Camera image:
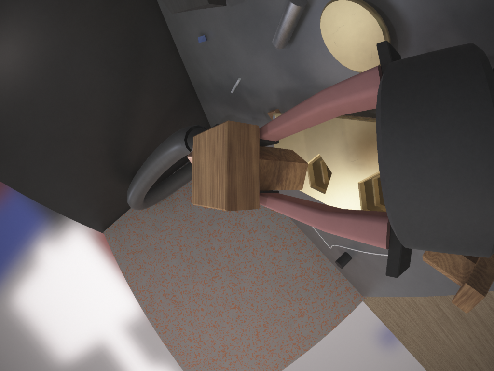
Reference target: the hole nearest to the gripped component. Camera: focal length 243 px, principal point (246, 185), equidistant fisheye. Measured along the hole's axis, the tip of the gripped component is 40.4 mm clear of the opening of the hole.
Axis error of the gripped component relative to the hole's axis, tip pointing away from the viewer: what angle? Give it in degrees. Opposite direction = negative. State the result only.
+13

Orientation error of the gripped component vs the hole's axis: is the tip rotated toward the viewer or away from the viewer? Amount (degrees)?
away, 13°

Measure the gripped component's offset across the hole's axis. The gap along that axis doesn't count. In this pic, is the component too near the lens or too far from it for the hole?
Too near

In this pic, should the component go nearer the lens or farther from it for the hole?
Farther

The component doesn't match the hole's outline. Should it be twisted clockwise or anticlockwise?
clockwise

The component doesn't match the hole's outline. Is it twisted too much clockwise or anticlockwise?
anticlockwise

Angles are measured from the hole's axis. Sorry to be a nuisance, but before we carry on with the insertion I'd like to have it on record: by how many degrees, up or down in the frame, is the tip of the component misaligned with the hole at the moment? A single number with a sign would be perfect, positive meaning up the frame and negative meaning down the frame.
-9°

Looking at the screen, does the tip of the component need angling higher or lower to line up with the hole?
Higher

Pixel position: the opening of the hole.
(318, 174)

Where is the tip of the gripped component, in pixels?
(292, 171)

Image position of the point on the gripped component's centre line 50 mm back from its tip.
(241, 169)

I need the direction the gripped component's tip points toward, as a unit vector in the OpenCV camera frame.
[0.82, 0.00, 0.57]

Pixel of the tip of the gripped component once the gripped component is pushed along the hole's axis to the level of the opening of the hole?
(329, 165)

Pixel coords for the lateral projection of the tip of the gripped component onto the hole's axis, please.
(282, 181)

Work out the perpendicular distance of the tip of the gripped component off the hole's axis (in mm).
19.4 mm

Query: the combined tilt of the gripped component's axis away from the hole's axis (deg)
16°
